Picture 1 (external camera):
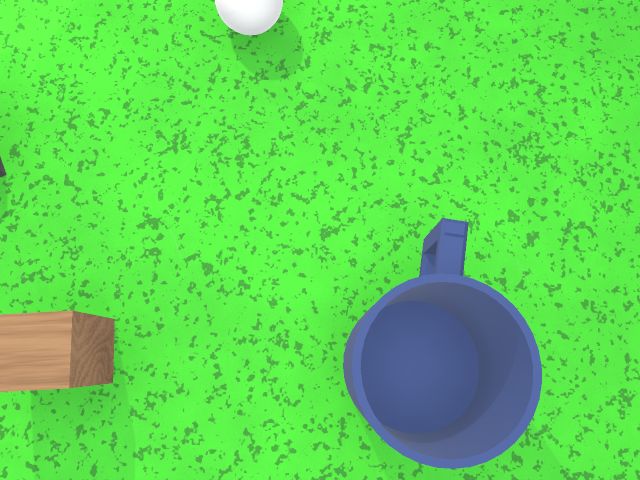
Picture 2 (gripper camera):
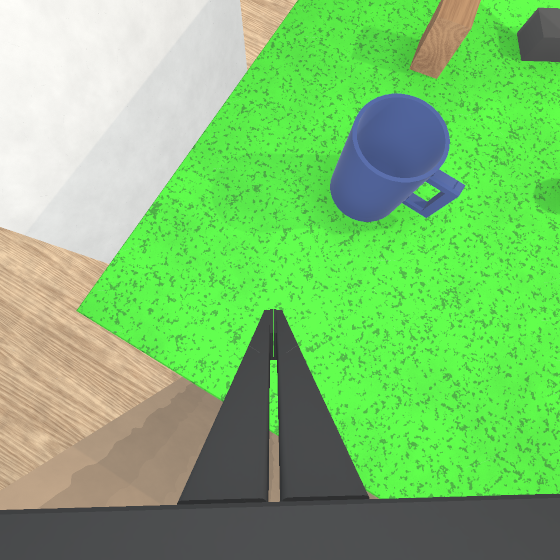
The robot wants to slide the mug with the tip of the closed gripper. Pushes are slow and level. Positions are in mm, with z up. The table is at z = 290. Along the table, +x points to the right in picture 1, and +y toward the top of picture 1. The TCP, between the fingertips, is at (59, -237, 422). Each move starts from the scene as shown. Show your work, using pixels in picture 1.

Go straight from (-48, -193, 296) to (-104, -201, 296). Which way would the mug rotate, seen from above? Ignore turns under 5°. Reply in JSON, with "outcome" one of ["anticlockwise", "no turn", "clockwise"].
Center of mass: (426, 353)
Path: (528, 337) to (426, 352)
The line of the push goes through the center of mass.
That leaves almost no lever to turn it.
Answer: {"outcome": "no turn"}

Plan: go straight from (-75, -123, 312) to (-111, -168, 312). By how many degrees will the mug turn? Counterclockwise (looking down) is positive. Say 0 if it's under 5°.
Center of mass: (426, 353)
Path: (480, 204) to (416, 286)
Looking along the push, its line passes 23 mm right of the center of mass.
Pushing on the right turns it counterclockwise.
Answer: 16

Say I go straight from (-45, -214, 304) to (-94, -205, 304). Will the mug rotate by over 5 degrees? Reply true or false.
Center of mass: (426, 353)
Path: (544, 378) to (450, 360)
The line of the push goes through the center of mass.
That leaves almost no lever to turn it.
Answer: false
